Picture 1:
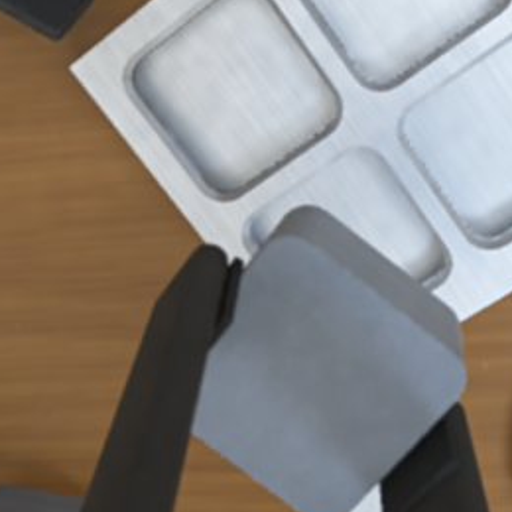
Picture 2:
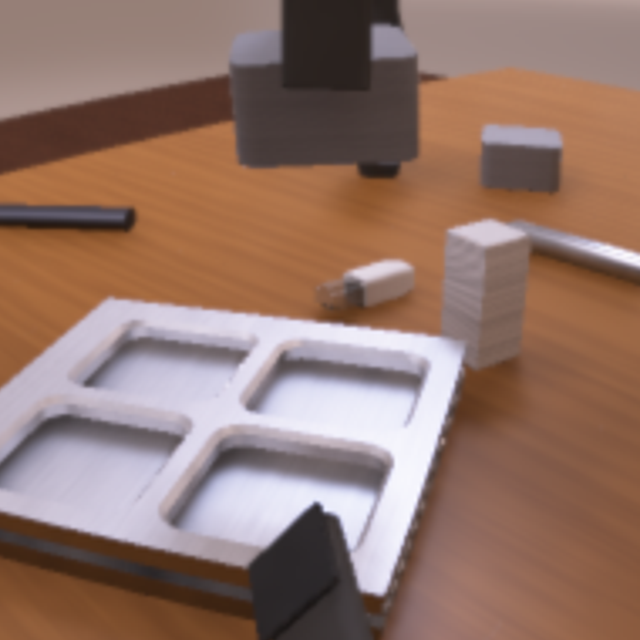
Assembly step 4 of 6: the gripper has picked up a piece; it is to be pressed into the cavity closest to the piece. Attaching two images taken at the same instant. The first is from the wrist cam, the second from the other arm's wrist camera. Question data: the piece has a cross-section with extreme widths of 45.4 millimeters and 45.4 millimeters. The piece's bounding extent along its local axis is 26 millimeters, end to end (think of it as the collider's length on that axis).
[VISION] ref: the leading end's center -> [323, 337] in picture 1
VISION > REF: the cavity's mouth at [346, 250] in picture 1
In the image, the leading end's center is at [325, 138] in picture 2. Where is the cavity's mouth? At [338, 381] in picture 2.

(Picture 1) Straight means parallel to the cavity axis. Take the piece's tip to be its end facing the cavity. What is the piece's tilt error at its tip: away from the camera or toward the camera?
The tip is off by 3° away from the camera.

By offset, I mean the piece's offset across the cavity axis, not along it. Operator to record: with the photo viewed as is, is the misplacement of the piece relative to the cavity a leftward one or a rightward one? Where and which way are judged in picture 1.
Leftward

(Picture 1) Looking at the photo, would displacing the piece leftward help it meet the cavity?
No

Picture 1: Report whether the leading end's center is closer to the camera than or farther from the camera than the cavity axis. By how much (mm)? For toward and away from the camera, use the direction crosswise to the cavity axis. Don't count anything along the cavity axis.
Closer, 4.8 mm

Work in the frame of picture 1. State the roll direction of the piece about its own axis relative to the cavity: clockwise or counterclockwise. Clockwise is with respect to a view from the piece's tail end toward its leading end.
Counterclockwise

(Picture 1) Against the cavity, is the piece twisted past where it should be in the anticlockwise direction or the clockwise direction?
anticlockwise
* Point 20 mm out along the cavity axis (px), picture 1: [341, 273]
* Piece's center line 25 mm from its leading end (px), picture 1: [308, 385]
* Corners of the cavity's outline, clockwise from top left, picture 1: [238, 230], [365, 142], [455, 269], [328, 348]
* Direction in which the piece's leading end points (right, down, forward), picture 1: [0.12, -0.29, 0.95]
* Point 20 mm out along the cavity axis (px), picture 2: [339, 319]
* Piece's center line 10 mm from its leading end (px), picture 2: [324, 102]
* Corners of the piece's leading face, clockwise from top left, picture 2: [243, 120], [401, 113], [423, 162], [236, 170]
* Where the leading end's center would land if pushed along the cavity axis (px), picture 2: [325, 386]
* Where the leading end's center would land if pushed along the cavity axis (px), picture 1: [346, 234]

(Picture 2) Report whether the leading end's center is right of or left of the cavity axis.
Left

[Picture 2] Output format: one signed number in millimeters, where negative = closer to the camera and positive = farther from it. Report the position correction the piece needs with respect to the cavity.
3.2
